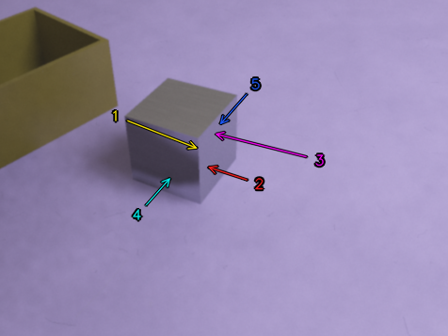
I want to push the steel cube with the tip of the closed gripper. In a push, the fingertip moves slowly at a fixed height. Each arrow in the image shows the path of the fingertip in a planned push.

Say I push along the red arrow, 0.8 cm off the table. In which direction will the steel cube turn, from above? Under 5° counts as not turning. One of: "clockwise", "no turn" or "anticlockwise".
no turn
